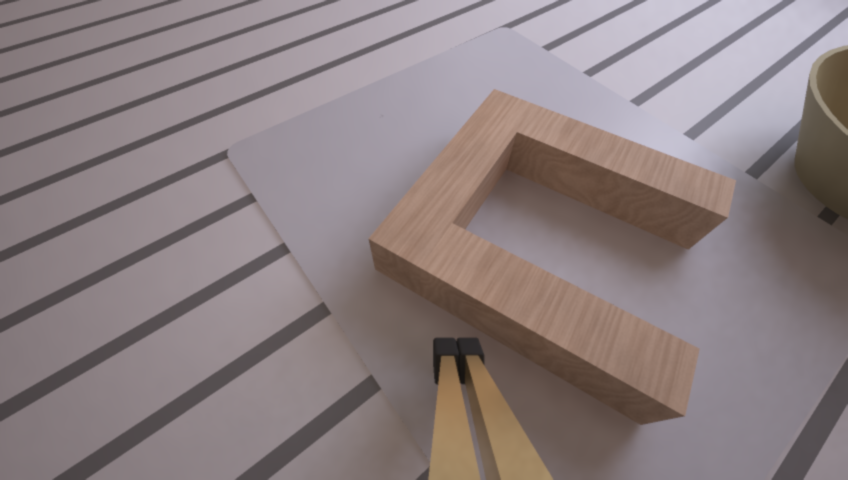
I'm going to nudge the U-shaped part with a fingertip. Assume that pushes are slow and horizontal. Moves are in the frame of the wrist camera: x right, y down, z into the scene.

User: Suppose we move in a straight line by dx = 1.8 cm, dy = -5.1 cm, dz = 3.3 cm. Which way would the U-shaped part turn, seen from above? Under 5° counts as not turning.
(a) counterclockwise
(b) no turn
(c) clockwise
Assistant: c

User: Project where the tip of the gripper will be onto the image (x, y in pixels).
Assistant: (484, 235)

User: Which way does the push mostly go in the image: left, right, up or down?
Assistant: up

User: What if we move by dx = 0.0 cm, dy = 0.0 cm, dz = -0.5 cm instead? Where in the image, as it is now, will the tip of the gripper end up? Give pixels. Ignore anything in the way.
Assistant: (456, 355)

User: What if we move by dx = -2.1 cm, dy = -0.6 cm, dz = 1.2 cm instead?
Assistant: (409, 332)

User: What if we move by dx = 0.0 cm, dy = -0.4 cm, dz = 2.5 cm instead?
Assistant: (451, 329)
